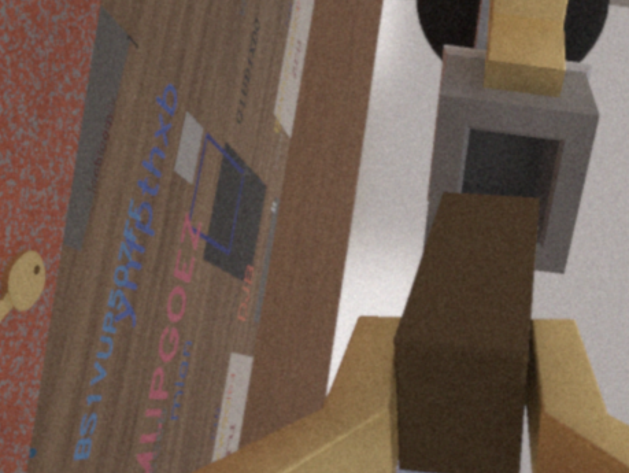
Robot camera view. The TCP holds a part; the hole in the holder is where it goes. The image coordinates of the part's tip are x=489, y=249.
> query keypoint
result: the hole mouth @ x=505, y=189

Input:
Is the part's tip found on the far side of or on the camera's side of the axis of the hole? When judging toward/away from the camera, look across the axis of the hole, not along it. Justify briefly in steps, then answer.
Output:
Tip at x=489, y=249, hole at x=505, y=189
Gap along the axis ≈ 23.3 mm
Pushed straight in, it lands at x=490, y=199
Its miss has a component of 9.4 px away from the camera
Scale that way ≈ 3.76 px/mm
Offset = 9.4 / 3.76 = 2.5 mm
Answer: far side

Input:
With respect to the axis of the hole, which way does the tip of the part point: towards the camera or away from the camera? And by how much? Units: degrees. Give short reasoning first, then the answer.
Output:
Tip at x=489, y=249
50 mm back along its center line: x=459, y=413
If it were straight, that would be at x=485, y=418
The difference has a component of 3.3 px towards the camera
At about 4.94 px/mm, that's 3.3 / 4.94 = 0.7 mm
Its back end leans asin(0.7 / 50) = 1° that way, so its tip points away from the camera
Answer: away, 1°

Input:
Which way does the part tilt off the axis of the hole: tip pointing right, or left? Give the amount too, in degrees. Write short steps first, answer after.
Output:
Tip at x=489, y=249
50 mm back along its center line: x=459, y=413
If it were straight, that would be at x=485, y=418
The difference has a component of 26.2 px left
At about 6.56 px/mm, that's 26.2 / 6.56 = 4.0 mm
Its back end leans asin(4.0 / 50) = 5° that way, so its tip points right
Answer: right, 5°

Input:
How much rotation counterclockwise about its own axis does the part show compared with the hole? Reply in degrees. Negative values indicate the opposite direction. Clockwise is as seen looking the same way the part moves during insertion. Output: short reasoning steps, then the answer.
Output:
Across its tip, its midline runs from x=446, y=246 to x=533, y=252
Matched to the hole, that would run from x=446, y=242 to x=532, y=256
So it's rolled about 6° counterclockwise
Answer: +6

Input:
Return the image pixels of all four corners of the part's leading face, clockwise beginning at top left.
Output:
x=446, y=193, x=536, y=199, x=529, y=302, x=446, y=295

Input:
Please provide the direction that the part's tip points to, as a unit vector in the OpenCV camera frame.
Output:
[0.13, -0.46, 0.88]

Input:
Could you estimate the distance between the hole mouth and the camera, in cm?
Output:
17.8 cm
